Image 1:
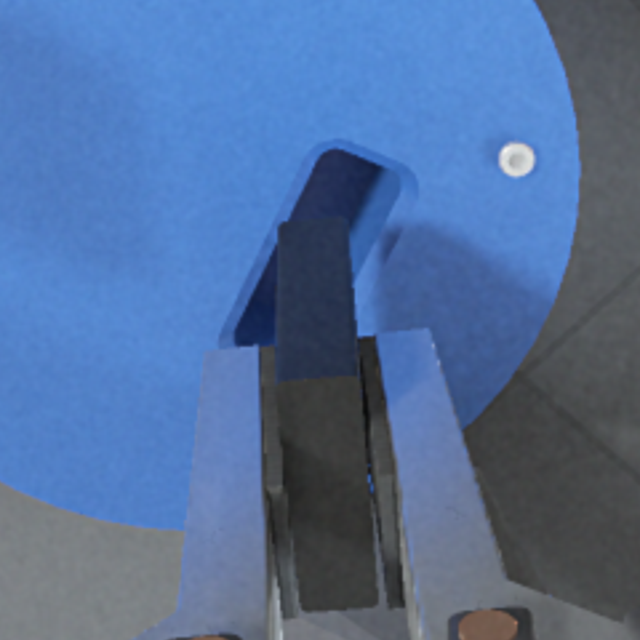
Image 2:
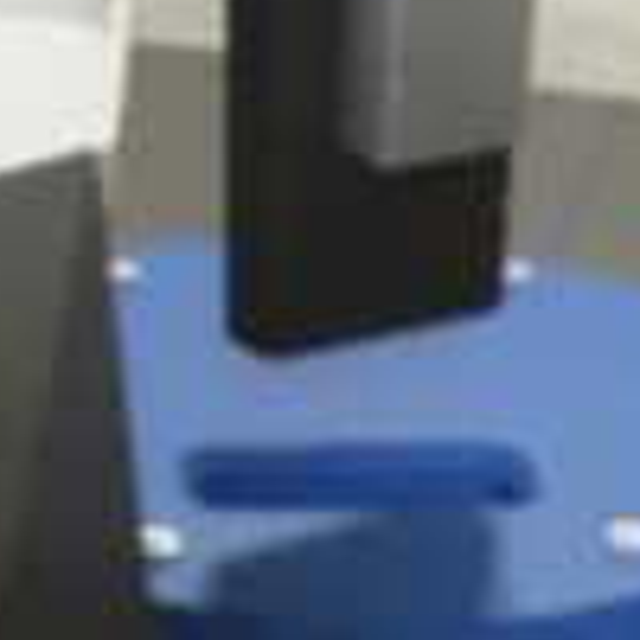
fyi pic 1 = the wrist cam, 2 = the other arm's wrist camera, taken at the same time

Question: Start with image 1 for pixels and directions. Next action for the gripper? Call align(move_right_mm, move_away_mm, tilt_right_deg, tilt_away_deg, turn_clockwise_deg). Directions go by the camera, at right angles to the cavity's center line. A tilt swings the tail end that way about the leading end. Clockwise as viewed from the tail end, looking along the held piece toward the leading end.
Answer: align(0.0, 0.0, 2, 1, 30)
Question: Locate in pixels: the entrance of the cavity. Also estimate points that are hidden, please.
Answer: (316, 270)
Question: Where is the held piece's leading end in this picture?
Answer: (322, 325)
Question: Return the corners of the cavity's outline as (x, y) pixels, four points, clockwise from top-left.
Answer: (326, 148), (410, 182), (306, 383), (226, 352)
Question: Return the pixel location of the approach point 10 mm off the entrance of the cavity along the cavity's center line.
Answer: (319, 305)
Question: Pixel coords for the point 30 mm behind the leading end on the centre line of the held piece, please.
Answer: (327, 454)
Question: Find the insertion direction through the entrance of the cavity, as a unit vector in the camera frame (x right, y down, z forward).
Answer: [-0.01, -0.52, 0.86]
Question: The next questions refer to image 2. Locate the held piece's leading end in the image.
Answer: (365, 323)
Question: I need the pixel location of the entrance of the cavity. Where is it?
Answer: (359, 476)
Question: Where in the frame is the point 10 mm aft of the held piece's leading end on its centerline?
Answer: (369, 217)
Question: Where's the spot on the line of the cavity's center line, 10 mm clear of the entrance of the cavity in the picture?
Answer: (363, 377)
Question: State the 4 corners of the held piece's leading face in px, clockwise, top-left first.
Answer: (218, 336), (453, 285), (507, 311), (270, 364)
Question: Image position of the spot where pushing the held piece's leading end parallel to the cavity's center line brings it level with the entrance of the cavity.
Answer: (359, 476)
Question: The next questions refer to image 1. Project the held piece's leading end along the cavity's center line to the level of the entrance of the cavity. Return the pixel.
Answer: (316, 269)
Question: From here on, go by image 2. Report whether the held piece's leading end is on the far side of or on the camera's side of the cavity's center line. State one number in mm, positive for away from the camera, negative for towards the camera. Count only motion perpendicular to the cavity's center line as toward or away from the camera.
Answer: 0.0
